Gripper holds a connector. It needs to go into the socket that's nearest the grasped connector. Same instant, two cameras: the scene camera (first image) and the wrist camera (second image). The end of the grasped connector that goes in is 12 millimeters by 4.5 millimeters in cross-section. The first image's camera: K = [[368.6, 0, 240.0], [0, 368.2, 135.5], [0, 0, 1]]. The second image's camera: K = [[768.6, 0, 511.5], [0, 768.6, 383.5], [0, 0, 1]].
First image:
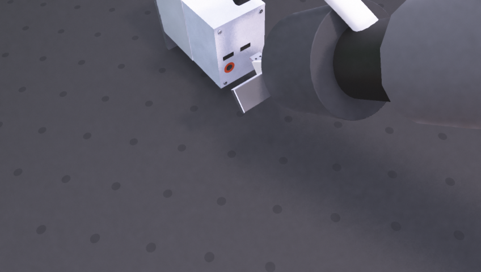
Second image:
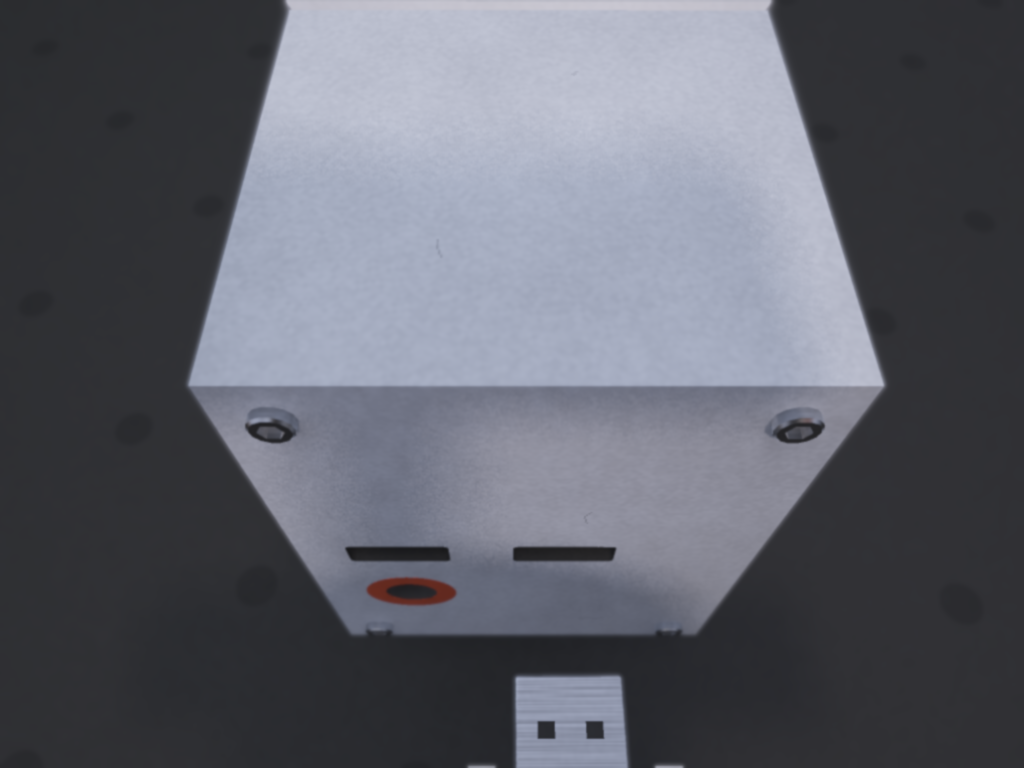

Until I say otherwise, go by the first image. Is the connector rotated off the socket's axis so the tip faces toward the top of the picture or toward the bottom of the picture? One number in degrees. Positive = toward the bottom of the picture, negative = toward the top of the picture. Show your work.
Tip at (254,56)
10 mm back along its center line: (260,61)
If it were straight, that would be at (260,61)
The difference has a component of 0.0 px toward the top of the picture
At about 1.07 px/mm, that's 0.0 / 1.07 = 0.0 mm
Its rear end leans asin(0.0 / 10) = 0° that way
So: 0
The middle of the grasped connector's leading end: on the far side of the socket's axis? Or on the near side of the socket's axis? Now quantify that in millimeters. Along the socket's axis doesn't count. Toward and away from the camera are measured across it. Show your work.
The first image: tip at (254,56), socket at (245,47)
The second image: tip at (567,679), socket at (563,554)
Let g be the gap along the axis, d the offset away from the first image's camera, and s the offset downward in the first image
s ≈ 0.7 mm
In the first image it looks 12.2 mm out along the axis: 0.8 g + 0.6 d = 12.2
In the second image it looks -0.2 mm across the axis (right is positive): 0.49 d - 0.87 s = -0.2
Solving: g = 14.6 mm, d = 0.8 mm
So: far side, 0.8 mm
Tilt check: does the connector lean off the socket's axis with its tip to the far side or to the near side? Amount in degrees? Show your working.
If it were straight, the connector would be seen about 55° from end-on
It's seen about 55° from end-on
Its rear end leans 55 - 55 = 0°
So: 0°
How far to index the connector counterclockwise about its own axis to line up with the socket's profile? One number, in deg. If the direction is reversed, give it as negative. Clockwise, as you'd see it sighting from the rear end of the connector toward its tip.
0
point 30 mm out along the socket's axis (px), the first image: (264,64)
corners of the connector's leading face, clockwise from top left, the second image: (515,675), (621,674), (616,683), (514,683)
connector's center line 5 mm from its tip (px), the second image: (569,726)
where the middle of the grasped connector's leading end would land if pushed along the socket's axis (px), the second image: (562,557)
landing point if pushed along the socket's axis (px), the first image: (245,48)
